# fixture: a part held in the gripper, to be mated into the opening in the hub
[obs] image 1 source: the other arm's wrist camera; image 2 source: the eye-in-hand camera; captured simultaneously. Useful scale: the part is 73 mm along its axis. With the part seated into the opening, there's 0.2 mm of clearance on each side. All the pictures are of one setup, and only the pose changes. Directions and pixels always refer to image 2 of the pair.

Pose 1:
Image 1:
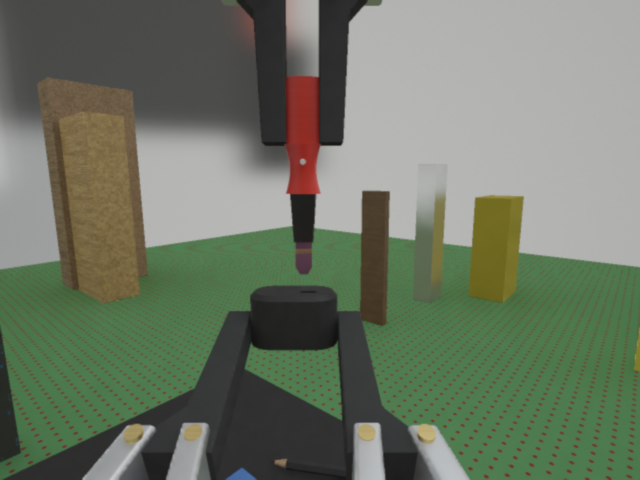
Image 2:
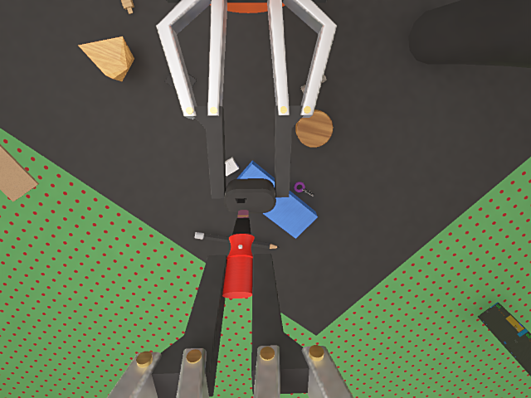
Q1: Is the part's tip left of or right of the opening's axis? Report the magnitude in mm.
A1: 2 mm right
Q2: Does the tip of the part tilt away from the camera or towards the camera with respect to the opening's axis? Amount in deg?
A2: 1° towards
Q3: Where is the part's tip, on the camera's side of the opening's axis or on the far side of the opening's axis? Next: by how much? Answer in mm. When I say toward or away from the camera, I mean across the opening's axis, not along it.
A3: 4 mm to the far side
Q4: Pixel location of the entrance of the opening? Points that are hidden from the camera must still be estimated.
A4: [240, 200]

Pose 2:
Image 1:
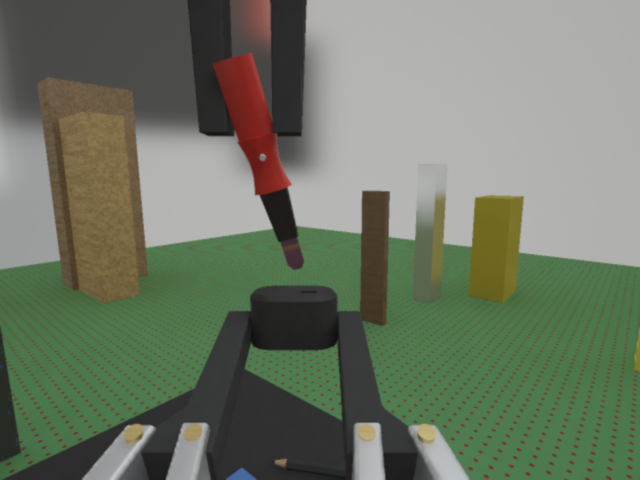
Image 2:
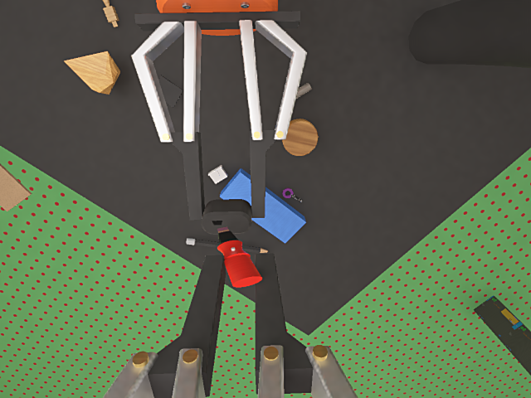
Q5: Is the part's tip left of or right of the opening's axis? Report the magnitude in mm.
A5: 3 mm right
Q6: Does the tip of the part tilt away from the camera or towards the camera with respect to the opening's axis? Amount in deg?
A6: 16° away
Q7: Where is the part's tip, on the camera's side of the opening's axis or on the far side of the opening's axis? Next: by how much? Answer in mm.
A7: 2 mm to the camera's side
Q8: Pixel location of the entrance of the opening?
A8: [217, 223]
